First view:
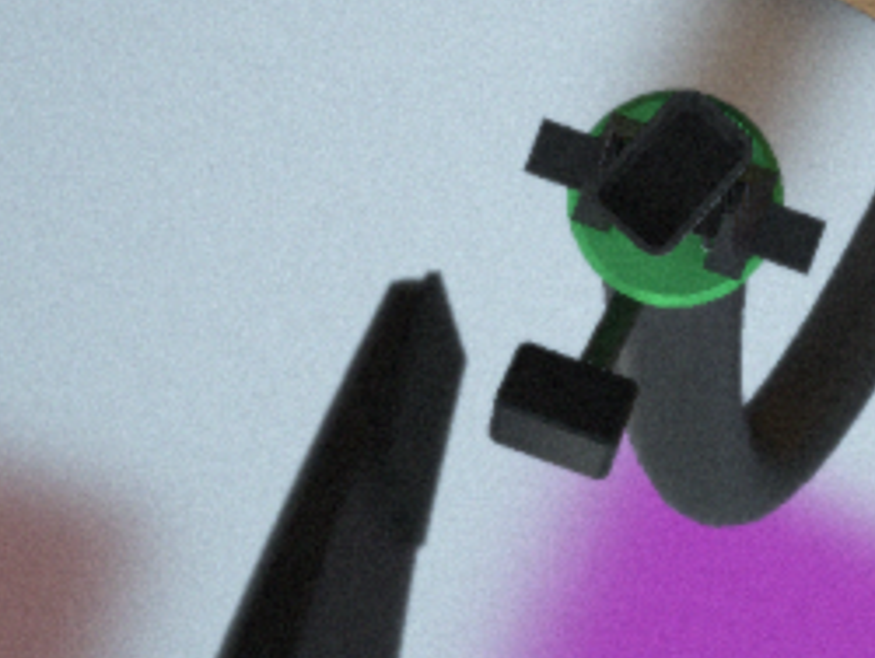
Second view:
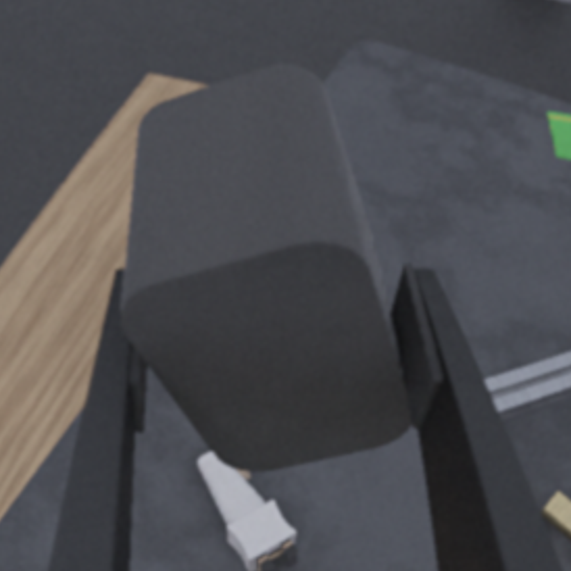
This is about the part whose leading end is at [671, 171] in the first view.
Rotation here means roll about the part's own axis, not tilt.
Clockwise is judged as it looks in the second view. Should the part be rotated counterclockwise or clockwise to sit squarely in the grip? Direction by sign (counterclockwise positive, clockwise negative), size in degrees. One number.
-22

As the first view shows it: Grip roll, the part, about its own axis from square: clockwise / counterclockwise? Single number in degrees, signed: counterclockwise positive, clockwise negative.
-22

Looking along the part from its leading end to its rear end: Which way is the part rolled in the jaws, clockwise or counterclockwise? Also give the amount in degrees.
clockwise, 22°

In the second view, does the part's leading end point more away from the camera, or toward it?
away

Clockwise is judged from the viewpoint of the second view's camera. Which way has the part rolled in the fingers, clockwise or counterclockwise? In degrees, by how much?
counterclockwise, 22°
